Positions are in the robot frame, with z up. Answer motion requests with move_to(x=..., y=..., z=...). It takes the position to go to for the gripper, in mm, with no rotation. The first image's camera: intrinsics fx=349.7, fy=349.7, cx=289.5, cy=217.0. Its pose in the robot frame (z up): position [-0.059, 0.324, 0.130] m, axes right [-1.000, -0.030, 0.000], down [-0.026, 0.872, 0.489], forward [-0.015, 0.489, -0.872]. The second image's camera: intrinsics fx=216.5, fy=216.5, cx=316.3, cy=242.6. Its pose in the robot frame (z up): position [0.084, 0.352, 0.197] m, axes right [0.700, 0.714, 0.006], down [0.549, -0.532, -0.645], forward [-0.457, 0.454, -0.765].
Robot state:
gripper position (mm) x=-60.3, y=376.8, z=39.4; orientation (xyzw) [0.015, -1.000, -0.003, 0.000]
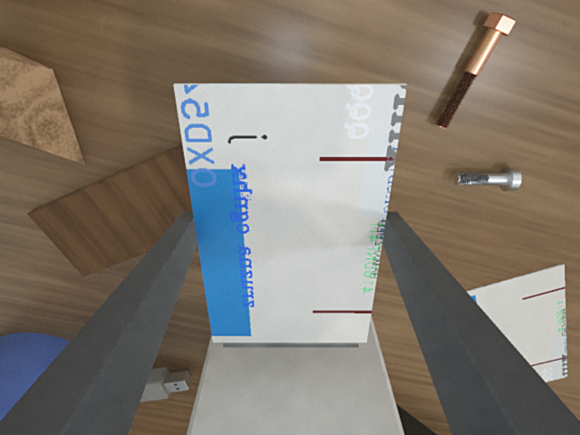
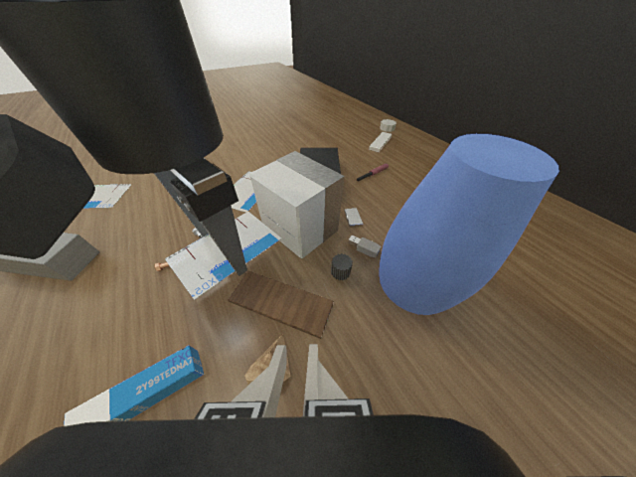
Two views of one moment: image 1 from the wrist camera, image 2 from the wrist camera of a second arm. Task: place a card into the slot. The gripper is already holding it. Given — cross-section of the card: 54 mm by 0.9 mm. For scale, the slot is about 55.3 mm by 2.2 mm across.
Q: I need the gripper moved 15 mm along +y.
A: move_to(x=-60.3, y=391.8, z=39.4)
